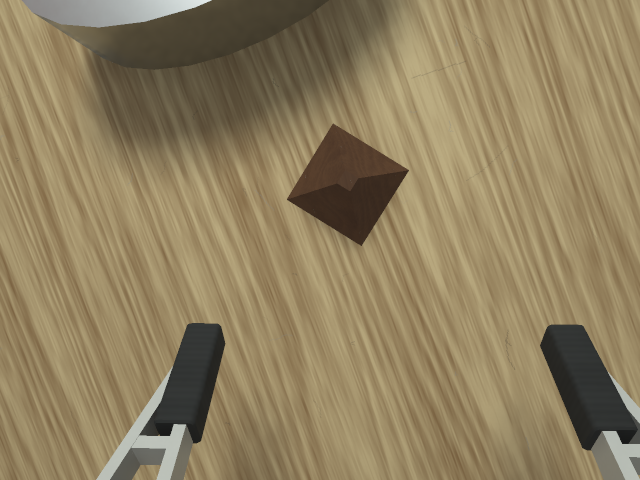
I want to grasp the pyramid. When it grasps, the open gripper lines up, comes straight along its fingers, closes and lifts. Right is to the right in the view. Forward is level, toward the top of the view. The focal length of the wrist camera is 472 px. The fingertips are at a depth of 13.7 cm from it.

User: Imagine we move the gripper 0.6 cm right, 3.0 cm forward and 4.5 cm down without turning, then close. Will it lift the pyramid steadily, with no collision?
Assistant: No.

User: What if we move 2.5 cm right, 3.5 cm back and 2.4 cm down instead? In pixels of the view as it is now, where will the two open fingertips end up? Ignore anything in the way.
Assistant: [313, 418] and [586, 422]

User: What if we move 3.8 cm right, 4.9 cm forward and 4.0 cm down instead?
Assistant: [352, 177] and [608, 174]

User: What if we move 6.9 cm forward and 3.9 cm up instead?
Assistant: [171, 47] and [634, 34]
